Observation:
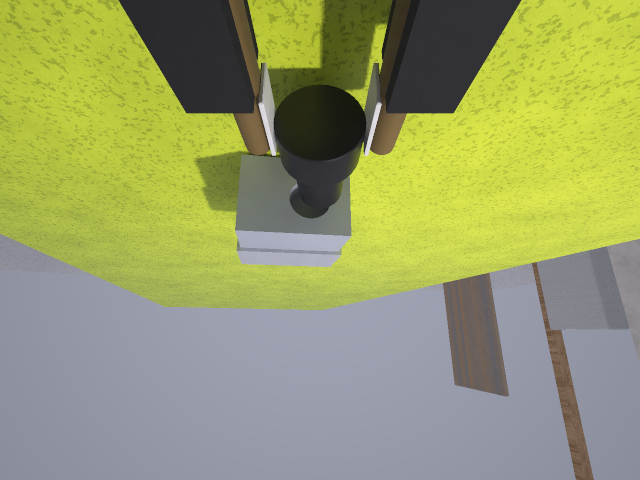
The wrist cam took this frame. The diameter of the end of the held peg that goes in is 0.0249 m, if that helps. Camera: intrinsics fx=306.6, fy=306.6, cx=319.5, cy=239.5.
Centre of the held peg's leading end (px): [319, 188]
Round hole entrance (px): [310, 198]
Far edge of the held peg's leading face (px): [326, 169]
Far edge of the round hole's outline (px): [316, 181]
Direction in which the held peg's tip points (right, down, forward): [0.00, 0.30, 0.95]
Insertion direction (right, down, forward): [-0.16, 0.29, 0.94]
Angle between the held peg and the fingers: 0 degrees
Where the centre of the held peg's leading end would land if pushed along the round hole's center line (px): [316, 197]
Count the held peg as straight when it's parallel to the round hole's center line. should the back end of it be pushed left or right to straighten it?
right
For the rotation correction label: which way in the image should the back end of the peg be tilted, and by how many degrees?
Right, 9°
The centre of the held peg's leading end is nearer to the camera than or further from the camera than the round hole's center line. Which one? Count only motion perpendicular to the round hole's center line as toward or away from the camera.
Further
